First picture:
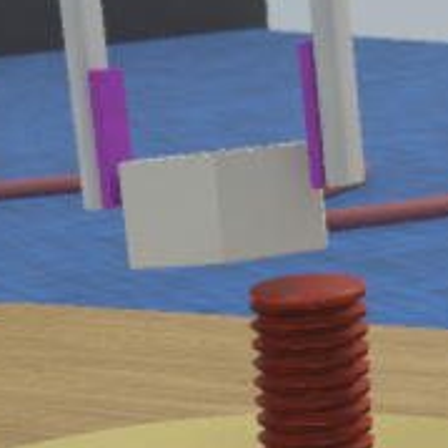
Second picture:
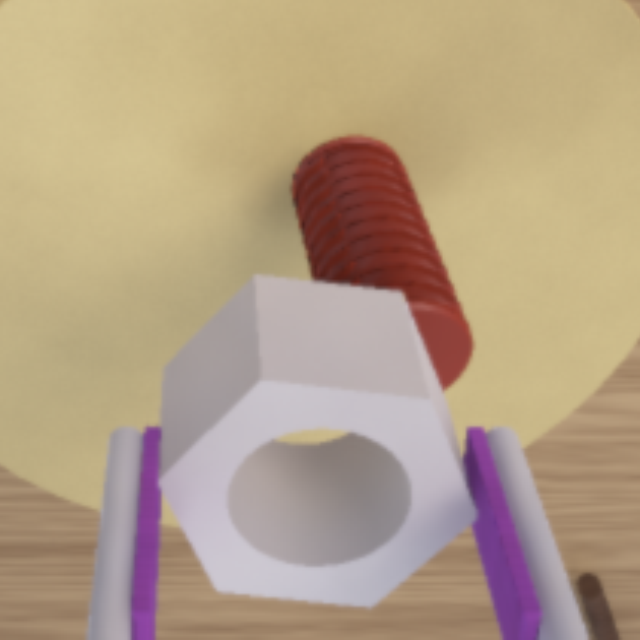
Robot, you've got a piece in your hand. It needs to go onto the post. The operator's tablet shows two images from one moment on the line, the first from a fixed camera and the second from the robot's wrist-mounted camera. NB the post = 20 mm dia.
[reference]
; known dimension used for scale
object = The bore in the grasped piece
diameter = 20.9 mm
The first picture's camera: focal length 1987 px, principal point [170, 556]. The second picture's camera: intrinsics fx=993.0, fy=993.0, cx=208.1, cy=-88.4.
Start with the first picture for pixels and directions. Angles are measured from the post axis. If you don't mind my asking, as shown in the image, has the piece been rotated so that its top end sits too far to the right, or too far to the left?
Its top end sits 2.3° too far to the left.
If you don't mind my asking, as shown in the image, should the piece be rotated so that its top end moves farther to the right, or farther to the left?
Its top end should move 2.3° farther to the right.
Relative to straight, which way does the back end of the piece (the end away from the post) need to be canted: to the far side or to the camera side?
Camera side
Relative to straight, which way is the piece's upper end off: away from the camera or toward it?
Its upper end is off away from the camera.
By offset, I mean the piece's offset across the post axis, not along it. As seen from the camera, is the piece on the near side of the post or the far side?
far
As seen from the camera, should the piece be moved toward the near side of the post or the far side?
near
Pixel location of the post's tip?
[307, 284]
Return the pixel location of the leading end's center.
[230, 255]
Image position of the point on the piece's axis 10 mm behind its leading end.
[224, 194]
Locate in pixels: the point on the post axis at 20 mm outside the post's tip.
[300, 160]
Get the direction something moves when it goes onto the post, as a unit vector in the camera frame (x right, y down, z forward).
[0.08, 0.94, 0.32]
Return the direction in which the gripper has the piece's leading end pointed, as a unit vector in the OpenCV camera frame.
[0.11, 0.97, 0.21]
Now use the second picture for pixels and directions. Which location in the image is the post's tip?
[404, 359]
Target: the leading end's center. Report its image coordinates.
[305, 382]
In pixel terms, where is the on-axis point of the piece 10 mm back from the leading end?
[313, 447]
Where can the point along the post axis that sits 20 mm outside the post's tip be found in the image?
[449, 501]
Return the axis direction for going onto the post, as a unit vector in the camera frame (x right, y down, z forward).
[-0.08, -0.42, 0.90]
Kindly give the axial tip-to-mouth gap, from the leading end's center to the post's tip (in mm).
4.2 mm
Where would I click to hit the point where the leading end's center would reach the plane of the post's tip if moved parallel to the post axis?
[300, 355]
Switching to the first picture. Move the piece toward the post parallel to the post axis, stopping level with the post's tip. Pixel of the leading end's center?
[232, 280]
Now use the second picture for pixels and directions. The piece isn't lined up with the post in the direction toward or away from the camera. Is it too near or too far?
Too near
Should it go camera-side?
No.
